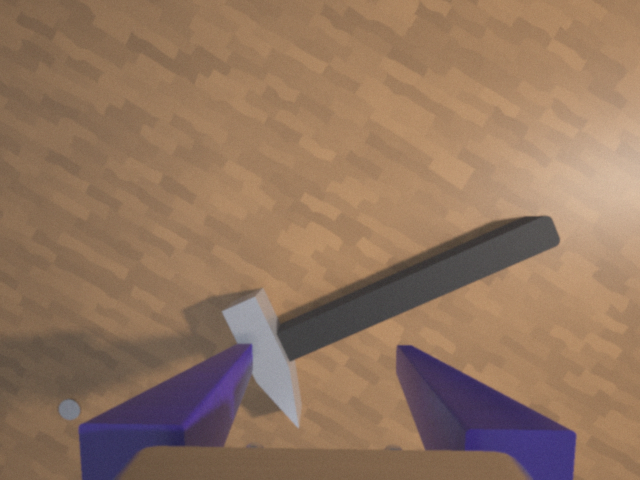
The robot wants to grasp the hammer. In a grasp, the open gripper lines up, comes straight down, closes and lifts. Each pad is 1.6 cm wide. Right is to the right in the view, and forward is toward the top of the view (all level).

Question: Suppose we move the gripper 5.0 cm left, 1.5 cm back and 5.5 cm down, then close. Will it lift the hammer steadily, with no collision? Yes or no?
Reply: No

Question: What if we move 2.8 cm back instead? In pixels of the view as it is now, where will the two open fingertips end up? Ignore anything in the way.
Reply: [253, 409] and [394, 410]
